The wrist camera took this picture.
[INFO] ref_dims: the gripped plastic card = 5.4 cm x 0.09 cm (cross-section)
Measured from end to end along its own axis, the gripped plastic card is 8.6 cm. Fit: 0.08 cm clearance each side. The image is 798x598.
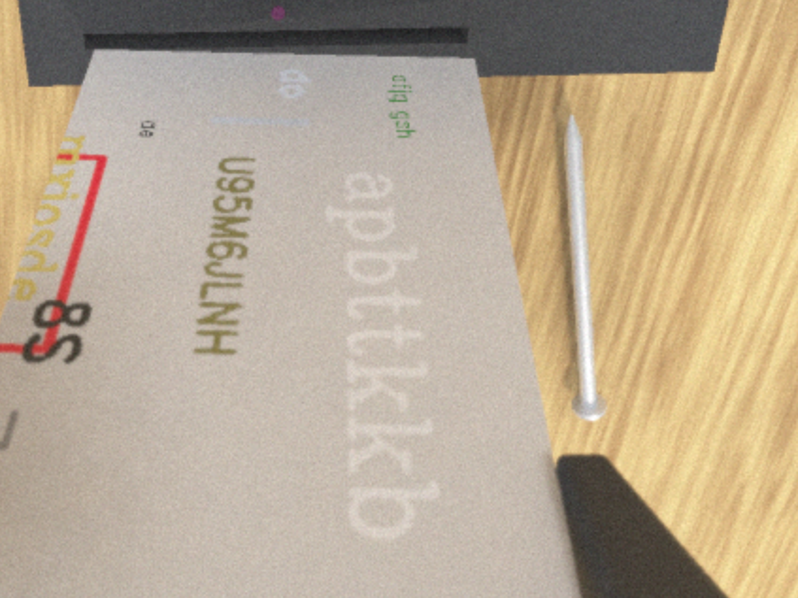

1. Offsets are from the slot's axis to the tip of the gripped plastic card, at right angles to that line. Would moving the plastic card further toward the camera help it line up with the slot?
Yes

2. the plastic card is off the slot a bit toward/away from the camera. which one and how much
away, 1 mm

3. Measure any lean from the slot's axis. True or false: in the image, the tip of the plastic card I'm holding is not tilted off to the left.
True

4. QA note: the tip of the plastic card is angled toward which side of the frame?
Right

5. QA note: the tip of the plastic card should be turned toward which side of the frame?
Left

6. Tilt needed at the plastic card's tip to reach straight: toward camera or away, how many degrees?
Away, 5.6°

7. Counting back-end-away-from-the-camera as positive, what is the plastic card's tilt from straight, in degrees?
5.6 degrees

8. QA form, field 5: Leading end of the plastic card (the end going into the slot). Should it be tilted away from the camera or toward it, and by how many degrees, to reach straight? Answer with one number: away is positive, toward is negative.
5.6°

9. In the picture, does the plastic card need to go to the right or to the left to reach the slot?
It needs to go to the left.

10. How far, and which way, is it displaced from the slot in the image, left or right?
1 mm right

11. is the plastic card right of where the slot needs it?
yes
